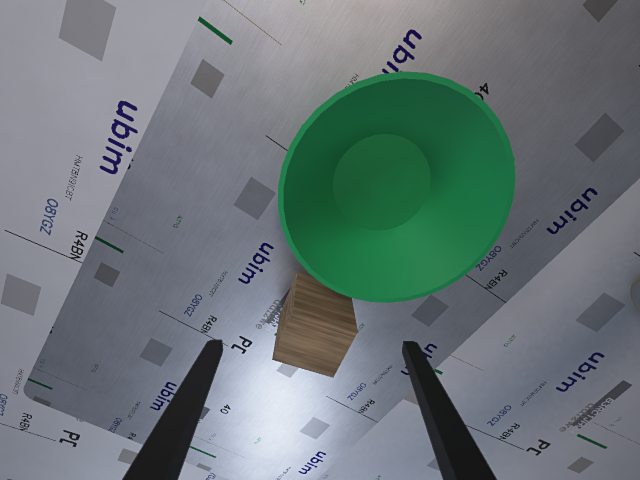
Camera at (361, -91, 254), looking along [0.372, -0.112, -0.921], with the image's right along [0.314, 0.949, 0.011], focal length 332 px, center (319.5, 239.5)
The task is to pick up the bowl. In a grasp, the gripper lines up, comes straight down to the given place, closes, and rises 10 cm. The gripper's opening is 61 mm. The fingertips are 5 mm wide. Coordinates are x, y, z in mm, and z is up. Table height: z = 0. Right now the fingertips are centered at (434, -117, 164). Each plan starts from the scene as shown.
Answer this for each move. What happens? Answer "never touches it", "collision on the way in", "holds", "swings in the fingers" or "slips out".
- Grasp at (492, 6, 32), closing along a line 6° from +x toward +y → collision on the way in
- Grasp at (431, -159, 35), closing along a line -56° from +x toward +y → collision on the way in
